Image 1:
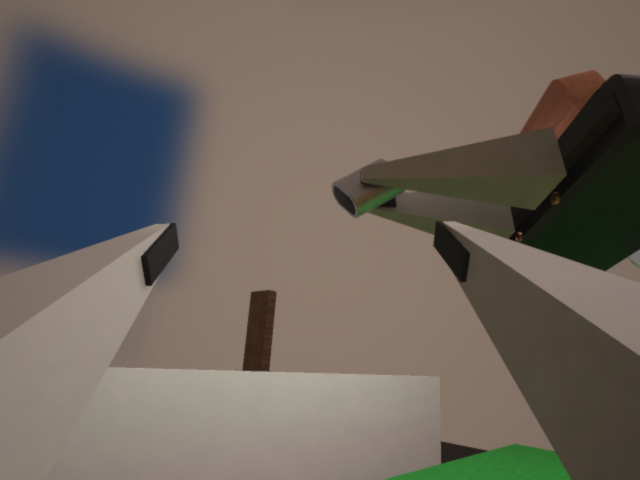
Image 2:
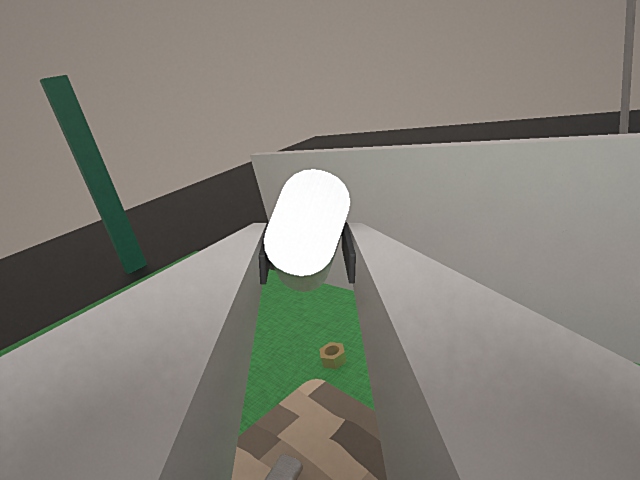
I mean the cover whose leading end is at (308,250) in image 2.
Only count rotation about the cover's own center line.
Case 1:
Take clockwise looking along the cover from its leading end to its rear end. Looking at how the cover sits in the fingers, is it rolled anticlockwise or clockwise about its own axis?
Anticlockwise

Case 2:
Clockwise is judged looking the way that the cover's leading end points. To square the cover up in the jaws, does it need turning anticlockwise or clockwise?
Anticlockwise

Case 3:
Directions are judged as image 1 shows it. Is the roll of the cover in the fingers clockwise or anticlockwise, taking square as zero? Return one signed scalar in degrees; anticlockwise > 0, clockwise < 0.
20

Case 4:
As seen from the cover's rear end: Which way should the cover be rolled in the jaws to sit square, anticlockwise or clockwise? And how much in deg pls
20 deg anticlockwise

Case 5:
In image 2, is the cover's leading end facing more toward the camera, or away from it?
Away
